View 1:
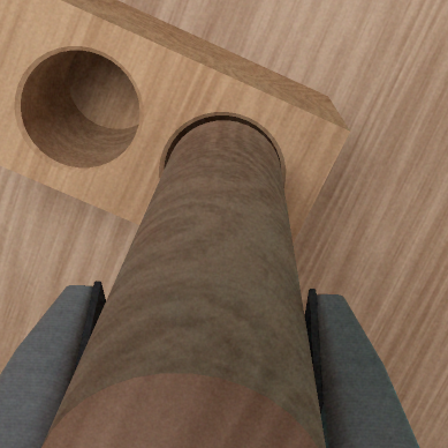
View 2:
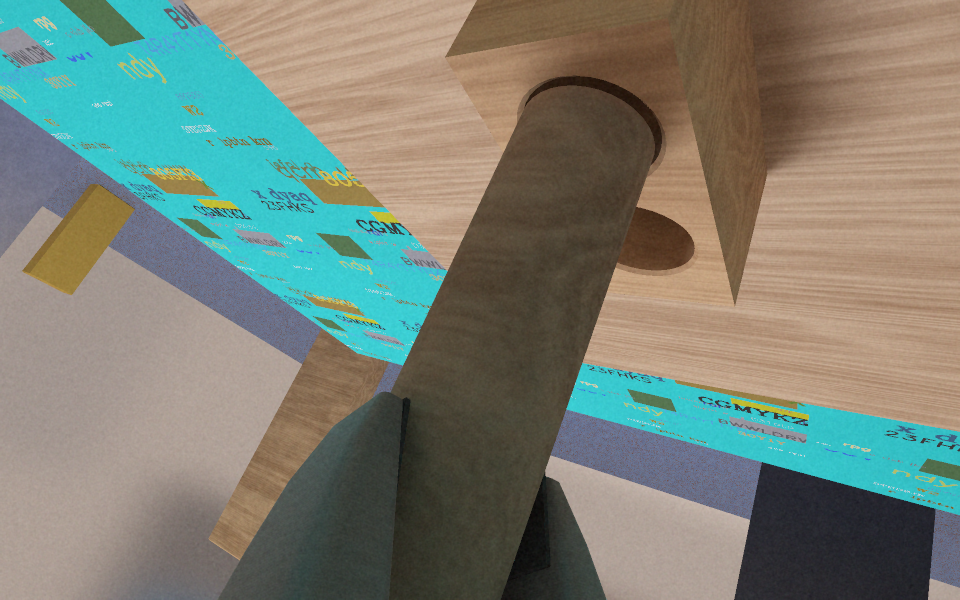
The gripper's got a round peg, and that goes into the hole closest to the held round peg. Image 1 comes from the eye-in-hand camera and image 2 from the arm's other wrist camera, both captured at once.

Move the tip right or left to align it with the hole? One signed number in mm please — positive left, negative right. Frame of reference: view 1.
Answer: 0.5
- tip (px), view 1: (224, 176)
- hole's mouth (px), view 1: (222, 174)
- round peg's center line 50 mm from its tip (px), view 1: (213, 261)
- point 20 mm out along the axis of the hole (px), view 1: (218, 200)
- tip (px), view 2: (585, 139)
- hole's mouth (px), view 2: (588, 137)
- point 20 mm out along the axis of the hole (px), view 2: (558, 211)
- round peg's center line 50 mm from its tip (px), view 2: (500, 348)
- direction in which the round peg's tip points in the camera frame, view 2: [0.38, -0.86, 0.35]
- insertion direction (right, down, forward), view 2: [0.37, -0.86, 0.35]
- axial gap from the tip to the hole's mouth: 1.3 mm
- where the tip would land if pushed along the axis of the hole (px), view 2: (587, 135)
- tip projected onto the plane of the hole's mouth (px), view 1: (224, 174)

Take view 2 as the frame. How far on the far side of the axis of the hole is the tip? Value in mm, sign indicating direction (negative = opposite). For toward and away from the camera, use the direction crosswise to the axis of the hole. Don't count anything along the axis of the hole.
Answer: -0.4
